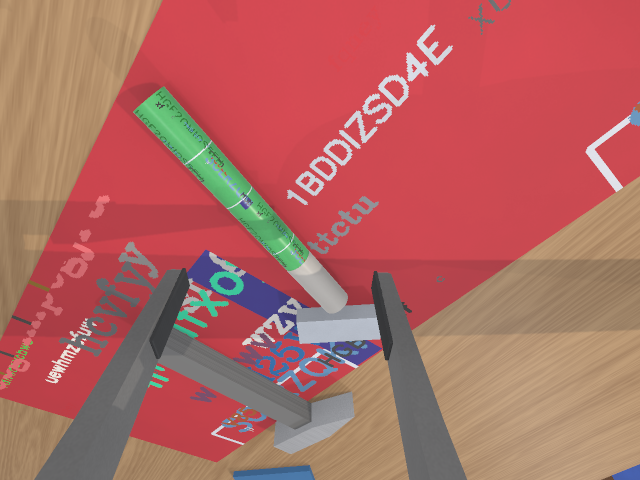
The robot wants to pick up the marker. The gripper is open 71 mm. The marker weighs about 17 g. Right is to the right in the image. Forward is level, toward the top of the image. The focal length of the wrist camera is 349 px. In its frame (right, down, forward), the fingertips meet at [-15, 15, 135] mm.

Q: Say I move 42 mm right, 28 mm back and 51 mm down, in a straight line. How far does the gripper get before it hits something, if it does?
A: About 54 mm

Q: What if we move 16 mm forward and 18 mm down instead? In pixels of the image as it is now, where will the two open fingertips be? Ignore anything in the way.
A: [192, 217] and [369, 221]

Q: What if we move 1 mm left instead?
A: [184, 276] and [369, 279]

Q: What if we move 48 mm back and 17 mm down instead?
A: [219, 324] and [359, 325]

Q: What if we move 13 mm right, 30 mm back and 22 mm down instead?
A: [241, 292] and [387, 294]
